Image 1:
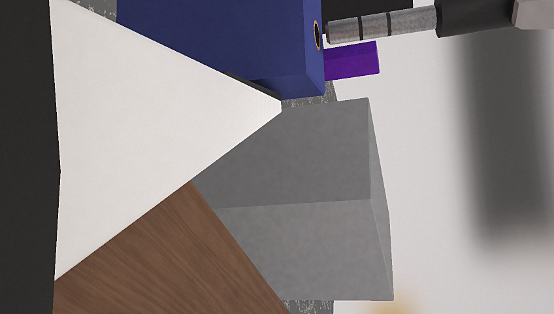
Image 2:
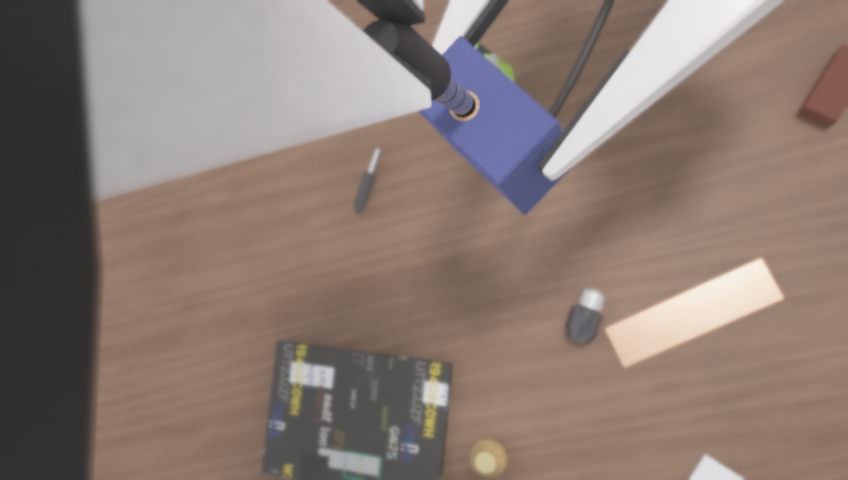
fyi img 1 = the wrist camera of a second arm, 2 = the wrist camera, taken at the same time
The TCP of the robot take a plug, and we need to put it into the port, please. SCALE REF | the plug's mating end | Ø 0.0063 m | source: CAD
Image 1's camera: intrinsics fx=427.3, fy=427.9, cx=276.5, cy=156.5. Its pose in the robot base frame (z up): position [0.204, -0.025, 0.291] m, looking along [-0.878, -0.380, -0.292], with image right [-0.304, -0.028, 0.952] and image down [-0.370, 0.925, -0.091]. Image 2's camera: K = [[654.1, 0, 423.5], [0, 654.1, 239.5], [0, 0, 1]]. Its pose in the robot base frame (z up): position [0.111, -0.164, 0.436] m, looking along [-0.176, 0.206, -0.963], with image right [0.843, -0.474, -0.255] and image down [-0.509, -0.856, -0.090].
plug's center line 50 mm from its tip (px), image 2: [393, 51]
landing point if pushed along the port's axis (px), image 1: [317, 35]
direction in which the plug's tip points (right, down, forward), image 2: [0.31, -0.01, 0.95]
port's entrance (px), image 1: [317, 35]
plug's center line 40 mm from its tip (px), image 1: [477, 10]
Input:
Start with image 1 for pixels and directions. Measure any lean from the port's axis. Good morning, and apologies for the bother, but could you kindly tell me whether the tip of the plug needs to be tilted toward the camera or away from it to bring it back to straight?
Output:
Away
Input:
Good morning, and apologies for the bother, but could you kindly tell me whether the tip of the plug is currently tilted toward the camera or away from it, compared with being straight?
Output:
Toward
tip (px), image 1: [325, 33]
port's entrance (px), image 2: [464, 105]
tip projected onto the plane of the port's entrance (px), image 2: [464, 105]
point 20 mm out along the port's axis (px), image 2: [446, 80]
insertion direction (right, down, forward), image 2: [0.27, 0.10, 0.96]
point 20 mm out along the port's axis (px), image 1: [390, 23]
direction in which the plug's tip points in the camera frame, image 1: [-0.98, 0.10, 0.18]
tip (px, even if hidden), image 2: [462, 102]
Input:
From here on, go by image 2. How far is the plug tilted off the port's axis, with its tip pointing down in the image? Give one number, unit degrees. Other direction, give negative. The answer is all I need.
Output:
-6
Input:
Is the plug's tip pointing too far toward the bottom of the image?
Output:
No
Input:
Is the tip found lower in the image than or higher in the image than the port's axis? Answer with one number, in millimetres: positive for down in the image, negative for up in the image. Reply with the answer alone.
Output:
0
